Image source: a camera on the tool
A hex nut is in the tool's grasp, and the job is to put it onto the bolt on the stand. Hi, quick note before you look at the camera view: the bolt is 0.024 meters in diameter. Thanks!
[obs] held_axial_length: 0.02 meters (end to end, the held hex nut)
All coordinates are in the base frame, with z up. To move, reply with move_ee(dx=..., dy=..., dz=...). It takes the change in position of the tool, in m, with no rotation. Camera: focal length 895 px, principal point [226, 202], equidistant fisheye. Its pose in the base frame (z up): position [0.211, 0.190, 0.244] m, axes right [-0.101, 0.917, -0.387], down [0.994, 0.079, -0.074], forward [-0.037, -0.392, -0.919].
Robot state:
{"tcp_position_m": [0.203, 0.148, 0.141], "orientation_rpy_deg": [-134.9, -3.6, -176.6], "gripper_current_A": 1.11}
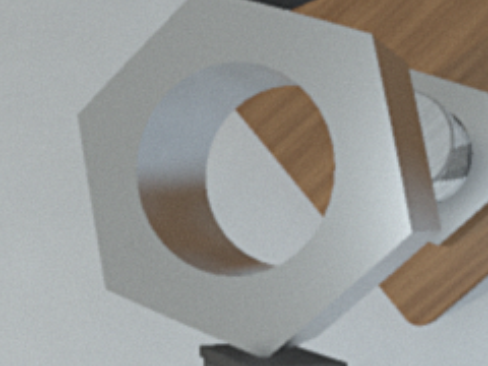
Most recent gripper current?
1.11 A
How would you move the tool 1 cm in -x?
move_ee(dx=-0.010, dy=0.000, dz=0.000)
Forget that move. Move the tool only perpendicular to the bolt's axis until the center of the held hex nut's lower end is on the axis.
move_ee(dx=-0.015, dy=-0.001, dz=0.000)
